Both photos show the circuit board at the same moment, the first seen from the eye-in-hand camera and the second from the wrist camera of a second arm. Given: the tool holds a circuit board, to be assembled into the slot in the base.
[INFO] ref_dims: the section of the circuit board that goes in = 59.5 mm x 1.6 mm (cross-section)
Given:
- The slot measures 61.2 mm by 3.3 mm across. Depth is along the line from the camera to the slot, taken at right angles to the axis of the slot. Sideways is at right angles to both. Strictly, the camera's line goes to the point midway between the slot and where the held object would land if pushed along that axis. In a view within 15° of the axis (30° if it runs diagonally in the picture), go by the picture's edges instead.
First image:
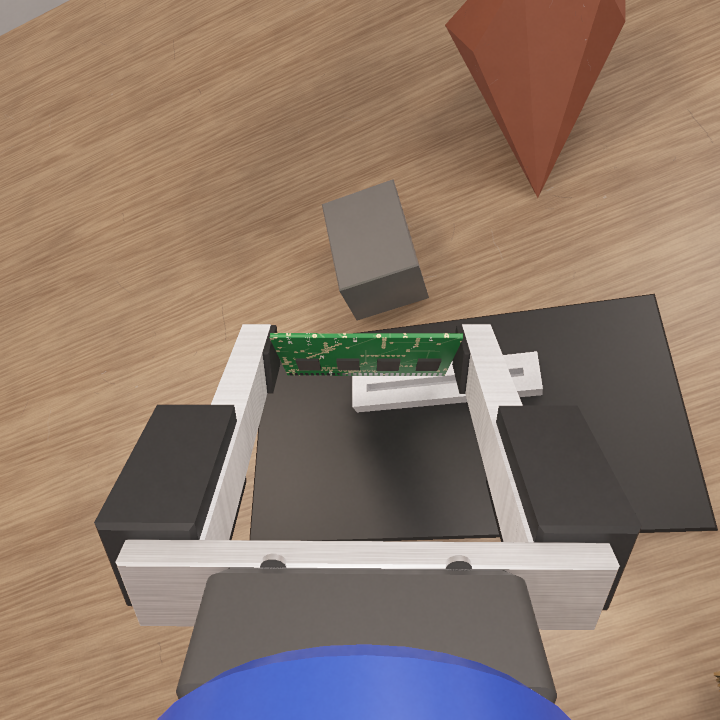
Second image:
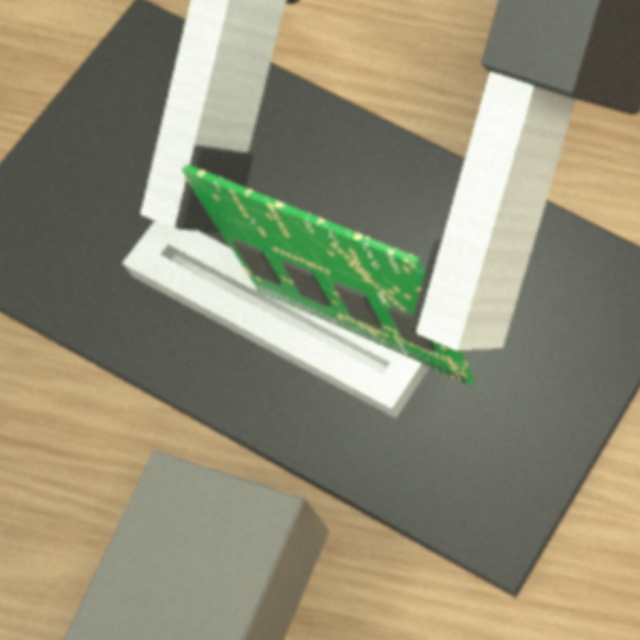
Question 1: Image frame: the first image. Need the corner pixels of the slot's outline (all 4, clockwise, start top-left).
(366, 384), (522, 367), (524, 375), (366, 391)
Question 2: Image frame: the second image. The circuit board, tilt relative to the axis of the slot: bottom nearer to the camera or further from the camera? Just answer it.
nearer
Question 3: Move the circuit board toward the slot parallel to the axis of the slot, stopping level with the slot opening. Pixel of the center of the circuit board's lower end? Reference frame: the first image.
(375, 387)
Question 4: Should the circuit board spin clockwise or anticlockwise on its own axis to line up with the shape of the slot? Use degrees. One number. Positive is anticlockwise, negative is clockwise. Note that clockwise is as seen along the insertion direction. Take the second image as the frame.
+1
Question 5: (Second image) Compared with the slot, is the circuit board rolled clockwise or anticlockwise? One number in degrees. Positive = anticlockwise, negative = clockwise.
-1
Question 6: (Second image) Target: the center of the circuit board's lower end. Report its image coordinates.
(362, 335)
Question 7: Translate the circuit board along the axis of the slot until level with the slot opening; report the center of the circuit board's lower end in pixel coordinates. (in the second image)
(373, 359)
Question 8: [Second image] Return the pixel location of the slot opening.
(273, 307)
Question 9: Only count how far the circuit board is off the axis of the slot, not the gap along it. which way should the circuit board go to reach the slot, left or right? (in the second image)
left
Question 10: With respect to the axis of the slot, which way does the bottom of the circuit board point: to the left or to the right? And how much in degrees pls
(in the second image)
right, 3°
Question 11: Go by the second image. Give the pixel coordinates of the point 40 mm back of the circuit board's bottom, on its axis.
(296, 214)
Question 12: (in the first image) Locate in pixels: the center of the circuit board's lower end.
(366, 373)
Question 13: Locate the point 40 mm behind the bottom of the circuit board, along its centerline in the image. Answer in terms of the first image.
(366, 336)
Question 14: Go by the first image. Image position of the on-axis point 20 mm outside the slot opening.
(434, 359)
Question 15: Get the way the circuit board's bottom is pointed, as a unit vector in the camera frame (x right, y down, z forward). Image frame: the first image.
[0.01, 0.32, 0.95]
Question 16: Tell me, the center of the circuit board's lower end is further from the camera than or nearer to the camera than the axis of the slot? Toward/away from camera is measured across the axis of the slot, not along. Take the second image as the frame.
nearer
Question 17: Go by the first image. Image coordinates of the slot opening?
(442, 379)
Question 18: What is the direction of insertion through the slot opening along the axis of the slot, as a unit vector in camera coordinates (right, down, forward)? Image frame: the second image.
[-0.02, 0.35, 0.93]
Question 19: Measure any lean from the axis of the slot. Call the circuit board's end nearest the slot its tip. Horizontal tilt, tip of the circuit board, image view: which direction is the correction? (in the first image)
Right
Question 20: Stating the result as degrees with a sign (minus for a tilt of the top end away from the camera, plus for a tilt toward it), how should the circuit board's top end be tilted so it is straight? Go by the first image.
-12°
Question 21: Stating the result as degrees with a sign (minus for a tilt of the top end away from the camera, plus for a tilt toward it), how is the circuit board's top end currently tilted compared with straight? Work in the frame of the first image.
+12°
